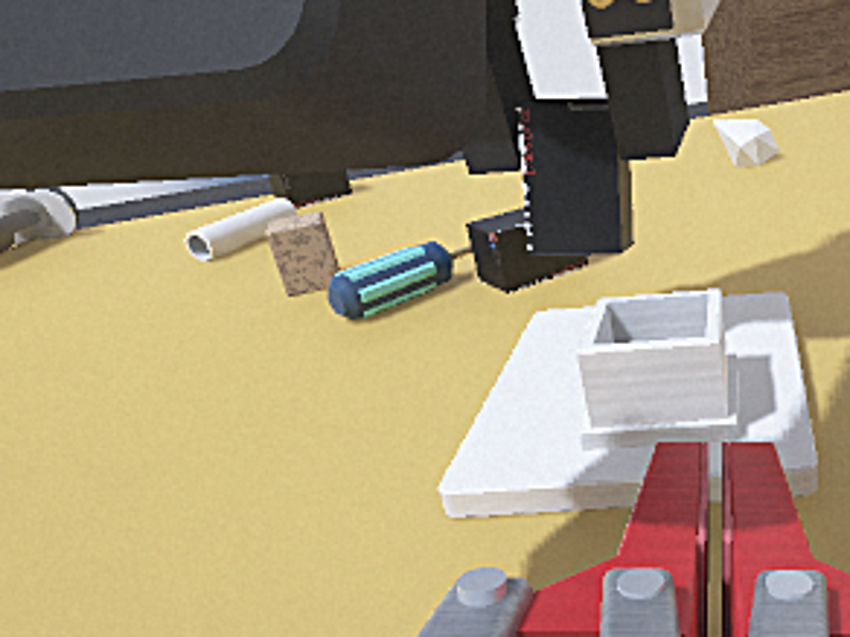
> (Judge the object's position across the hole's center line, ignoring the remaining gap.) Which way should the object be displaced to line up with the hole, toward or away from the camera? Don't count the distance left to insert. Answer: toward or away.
toward
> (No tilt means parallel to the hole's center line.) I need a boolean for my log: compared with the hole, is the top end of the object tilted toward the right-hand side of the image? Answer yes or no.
yes
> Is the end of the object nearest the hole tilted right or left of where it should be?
left
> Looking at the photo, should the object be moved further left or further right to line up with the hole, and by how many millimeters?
Further right, 13.0 mm
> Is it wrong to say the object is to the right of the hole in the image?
Yes
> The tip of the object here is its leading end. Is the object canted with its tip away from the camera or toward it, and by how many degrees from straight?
Tip toward the camera, 12°
